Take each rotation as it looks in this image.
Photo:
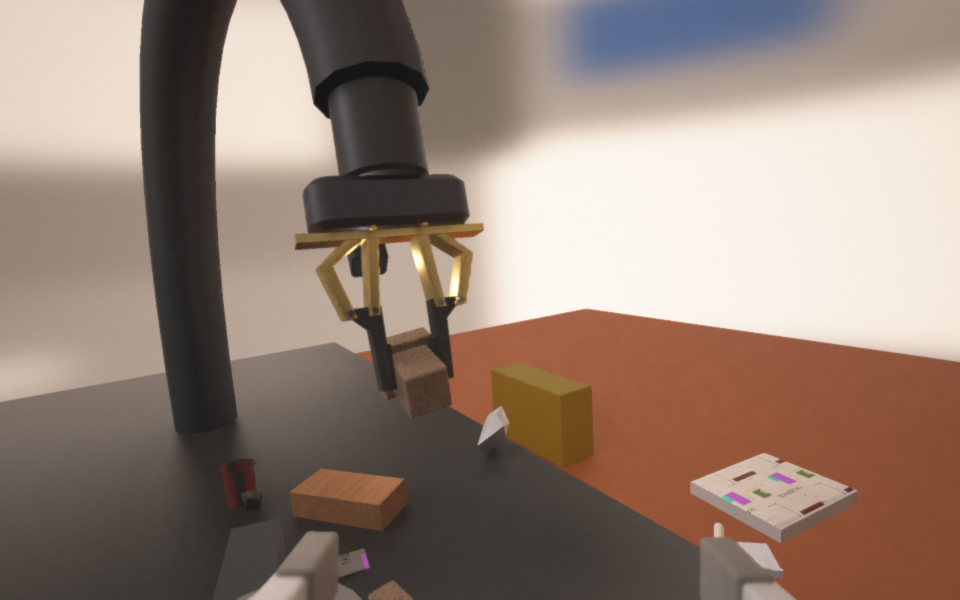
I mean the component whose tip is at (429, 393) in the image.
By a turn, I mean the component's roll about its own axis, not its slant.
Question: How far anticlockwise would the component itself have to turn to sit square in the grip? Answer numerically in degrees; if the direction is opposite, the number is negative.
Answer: -8
